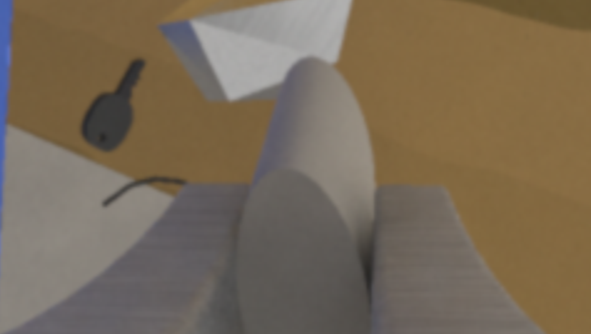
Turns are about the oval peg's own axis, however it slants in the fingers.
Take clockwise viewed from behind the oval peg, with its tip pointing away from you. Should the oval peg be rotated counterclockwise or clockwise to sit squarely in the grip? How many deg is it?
Clockwise, 9°
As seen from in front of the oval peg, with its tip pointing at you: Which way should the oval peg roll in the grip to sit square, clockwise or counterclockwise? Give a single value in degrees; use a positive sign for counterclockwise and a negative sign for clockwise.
+9
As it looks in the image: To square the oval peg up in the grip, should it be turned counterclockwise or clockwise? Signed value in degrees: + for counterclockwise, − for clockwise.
-9
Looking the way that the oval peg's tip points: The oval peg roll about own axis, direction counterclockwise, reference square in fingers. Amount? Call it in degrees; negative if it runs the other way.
+9
